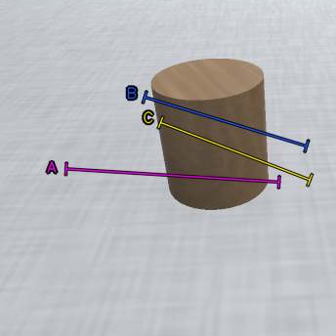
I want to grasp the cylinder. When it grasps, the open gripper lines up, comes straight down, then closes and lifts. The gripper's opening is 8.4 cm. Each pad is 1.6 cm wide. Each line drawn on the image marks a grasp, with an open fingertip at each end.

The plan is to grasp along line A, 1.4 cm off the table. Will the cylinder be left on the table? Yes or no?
Yes
